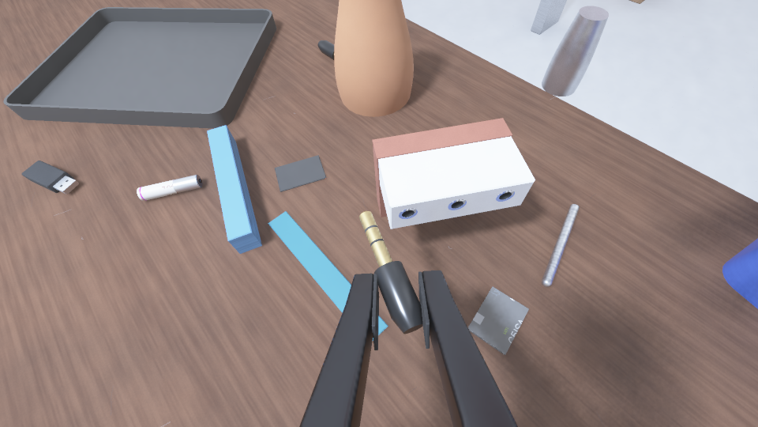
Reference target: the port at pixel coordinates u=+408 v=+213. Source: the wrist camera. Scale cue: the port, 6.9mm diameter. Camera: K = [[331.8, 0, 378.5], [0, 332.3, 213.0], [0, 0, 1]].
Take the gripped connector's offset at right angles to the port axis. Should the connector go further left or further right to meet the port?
right

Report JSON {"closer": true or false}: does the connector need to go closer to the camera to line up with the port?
{"closer": false}

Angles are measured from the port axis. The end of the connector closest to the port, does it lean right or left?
It leans left.

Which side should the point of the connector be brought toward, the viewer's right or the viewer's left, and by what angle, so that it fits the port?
The viewer's right, 10°

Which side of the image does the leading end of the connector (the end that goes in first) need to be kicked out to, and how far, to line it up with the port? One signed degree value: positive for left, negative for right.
-10°
